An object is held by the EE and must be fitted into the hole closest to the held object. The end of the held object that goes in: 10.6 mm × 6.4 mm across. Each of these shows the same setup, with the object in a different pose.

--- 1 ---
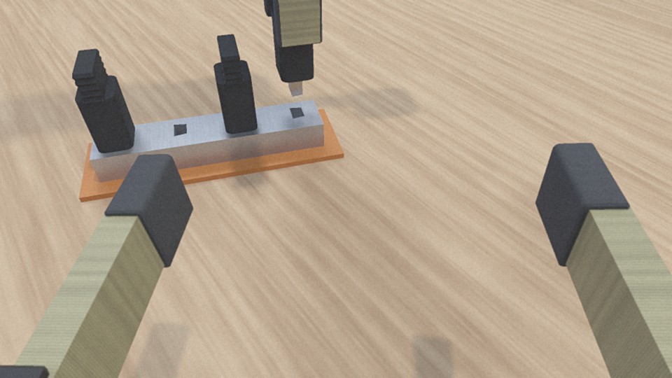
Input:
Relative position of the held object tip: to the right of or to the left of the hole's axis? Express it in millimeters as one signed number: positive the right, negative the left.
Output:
0.0

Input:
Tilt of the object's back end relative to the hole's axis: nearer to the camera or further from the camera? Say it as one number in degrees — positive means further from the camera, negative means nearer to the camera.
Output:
0

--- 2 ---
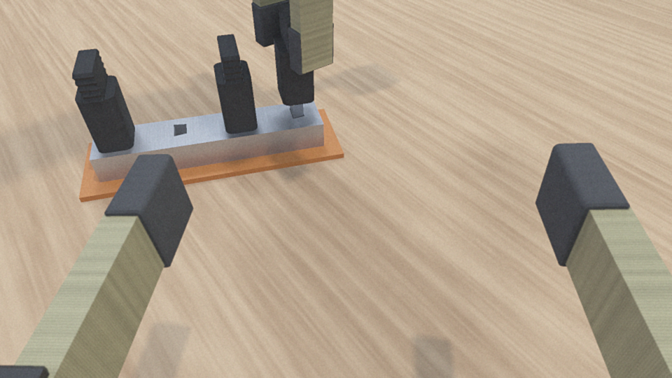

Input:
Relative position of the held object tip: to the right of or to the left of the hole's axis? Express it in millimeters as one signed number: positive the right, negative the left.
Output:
-0.1

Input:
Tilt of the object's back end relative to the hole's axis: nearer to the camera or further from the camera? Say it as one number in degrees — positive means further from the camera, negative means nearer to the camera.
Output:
0

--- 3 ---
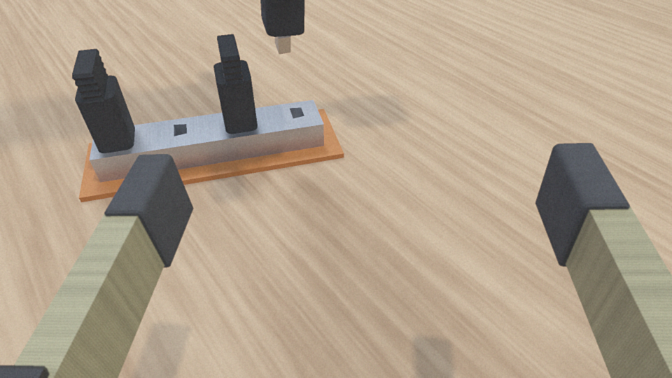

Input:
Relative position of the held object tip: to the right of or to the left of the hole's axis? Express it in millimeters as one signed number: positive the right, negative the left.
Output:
-5.5

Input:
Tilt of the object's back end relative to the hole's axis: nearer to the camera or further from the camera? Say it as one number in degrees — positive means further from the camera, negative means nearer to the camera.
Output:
-3

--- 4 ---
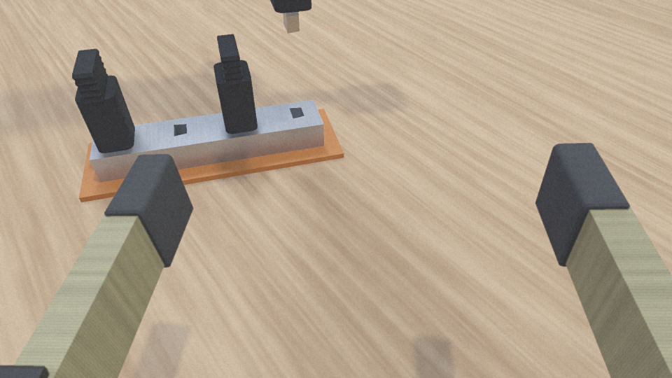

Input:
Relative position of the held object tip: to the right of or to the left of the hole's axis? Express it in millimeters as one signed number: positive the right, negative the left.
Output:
-0.3

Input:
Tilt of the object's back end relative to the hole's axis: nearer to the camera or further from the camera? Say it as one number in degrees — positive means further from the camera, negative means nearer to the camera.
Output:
1

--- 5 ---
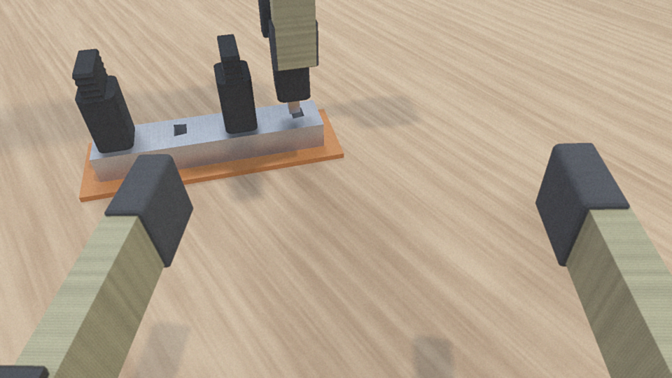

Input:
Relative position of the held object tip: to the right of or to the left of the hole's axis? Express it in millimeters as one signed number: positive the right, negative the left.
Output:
-1.8

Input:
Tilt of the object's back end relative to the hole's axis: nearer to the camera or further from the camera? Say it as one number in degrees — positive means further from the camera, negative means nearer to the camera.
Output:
-3

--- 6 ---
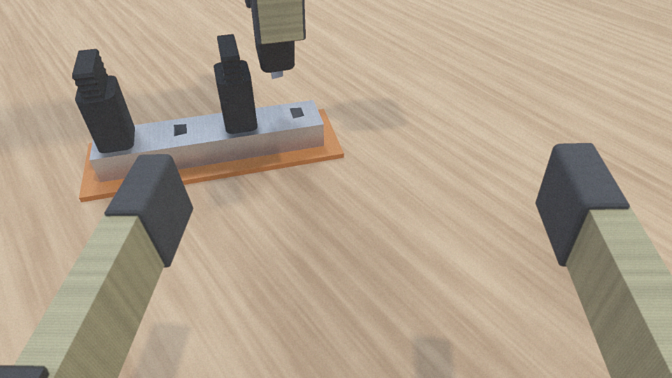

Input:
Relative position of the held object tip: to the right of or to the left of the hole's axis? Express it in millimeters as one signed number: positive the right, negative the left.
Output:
-10.4

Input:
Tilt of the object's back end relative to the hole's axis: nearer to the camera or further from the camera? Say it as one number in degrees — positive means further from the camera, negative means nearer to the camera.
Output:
-19

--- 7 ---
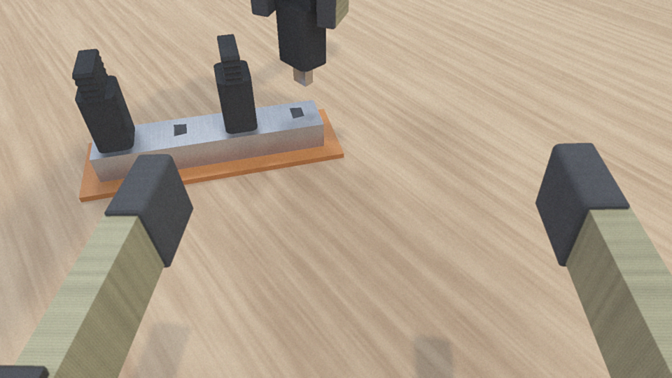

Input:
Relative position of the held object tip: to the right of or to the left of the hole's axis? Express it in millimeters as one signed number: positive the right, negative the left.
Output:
4.9

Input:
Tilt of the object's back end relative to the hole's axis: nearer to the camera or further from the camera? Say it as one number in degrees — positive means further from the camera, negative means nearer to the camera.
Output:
2

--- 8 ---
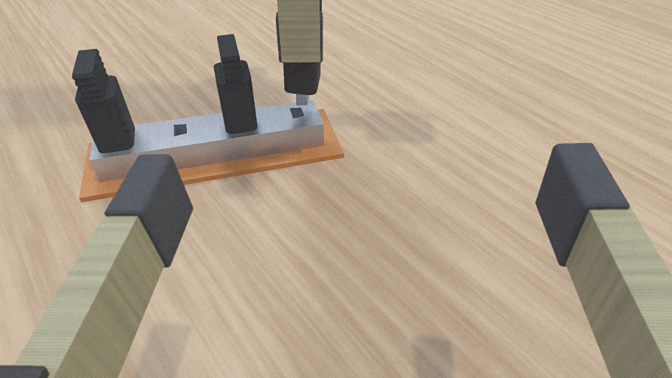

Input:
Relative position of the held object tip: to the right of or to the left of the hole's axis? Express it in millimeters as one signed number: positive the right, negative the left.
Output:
4.0

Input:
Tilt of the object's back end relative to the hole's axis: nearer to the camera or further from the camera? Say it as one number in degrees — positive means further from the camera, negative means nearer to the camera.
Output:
-5
